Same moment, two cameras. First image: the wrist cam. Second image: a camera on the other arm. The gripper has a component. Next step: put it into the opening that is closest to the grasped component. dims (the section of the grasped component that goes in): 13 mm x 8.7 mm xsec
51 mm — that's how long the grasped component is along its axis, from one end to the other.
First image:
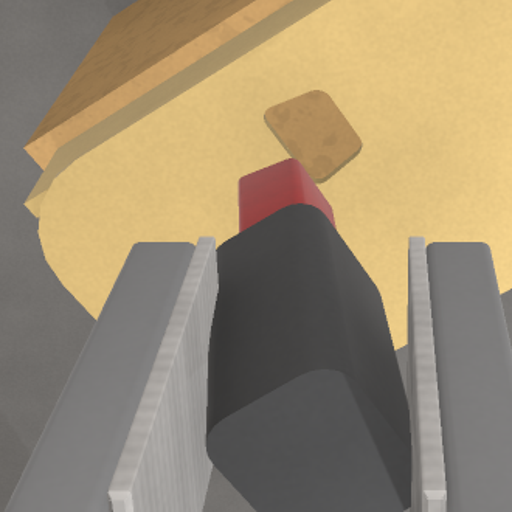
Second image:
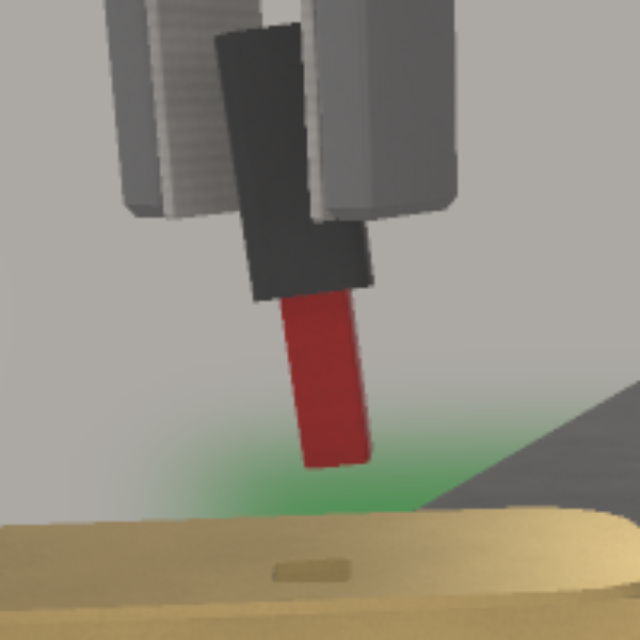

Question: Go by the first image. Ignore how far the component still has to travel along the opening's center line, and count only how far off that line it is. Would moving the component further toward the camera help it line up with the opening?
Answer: Yes

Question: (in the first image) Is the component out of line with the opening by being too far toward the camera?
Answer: No

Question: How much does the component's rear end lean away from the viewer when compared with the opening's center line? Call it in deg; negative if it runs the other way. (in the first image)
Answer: -1

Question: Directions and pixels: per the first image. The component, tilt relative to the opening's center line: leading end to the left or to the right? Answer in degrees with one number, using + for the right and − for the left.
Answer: -6

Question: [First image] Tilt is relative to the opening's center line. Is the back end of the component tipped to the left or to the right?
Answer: right

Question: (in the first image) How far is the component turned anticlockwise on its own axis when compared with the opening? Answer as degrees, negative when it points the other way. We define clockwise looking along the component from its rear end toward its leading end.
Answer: -2

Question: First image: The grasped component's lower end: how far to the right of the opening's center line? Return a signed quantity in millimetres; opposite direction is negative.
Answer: -3

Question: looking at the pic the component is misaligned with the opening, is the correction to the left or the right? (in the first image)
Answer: to the right
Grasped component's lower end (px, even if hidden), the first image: (288, 198)
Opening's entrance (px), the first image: (315, 134)
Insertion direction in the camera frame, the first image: [-0.04, -0.43, 0.90]
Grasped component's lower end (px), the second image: (339, 461)
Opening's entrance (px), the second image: (311, 571)
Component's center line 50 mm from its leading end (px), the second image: (281, 50)
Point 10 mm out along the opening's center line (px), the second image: (307, 497)
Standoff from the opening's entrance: 14 mm
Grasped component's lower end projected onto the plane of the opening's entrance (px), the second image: (344, 569)
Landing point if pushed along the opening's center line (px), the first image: (293, 152)

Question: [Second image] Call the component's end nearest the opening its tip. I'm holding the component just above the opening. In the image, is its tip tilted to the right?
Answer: Yes

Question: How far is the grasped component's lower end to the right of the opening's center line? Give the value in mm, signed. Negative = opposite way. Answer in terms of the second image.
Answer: 4

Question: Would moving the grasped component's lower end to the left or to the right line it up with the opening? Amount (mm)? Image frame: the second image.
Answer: Left, 4 mm
